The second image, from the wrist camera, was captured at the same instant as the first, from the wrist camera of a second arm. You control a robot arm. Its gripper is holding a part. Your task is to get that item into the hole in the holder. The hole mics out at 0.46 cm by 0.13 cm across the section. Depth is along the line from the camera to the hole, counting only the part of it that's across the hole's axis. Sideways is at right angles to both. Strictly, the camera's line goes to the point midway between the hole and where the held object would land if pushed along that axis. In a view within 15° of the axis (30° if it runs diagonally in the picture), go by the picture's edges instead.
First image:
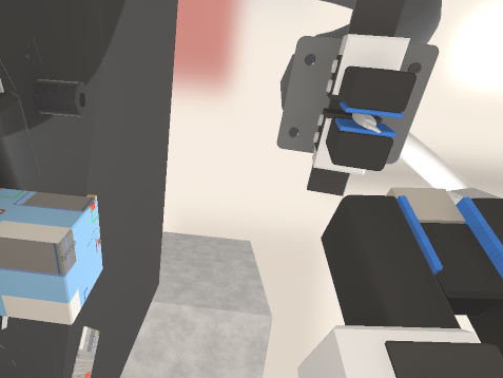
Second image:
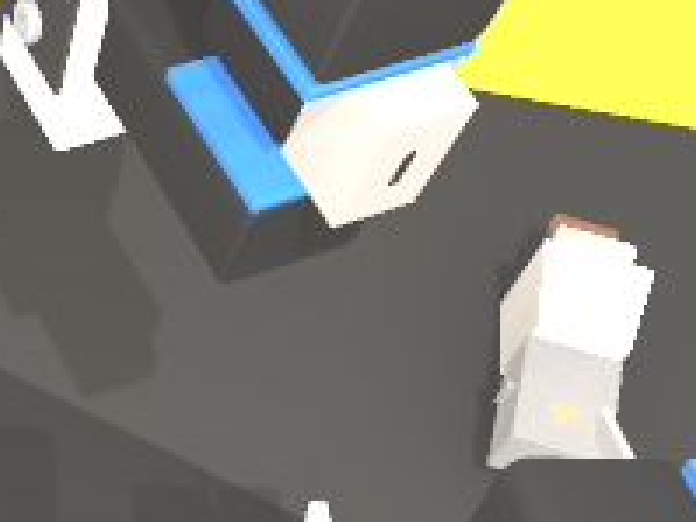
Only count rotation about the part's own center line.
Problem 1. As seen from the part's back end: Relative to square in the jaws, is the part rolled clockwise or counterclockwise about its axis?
Counterclockwise

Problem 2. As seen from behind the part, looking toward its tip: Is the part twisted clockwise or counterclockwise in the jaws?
Counterclockwise

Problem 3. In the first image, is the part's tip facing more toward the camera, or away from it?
Toward

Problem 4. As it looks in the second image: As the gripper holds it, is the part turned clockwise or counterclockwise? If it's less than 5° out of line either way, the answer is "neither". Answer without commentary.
Counterclockwise
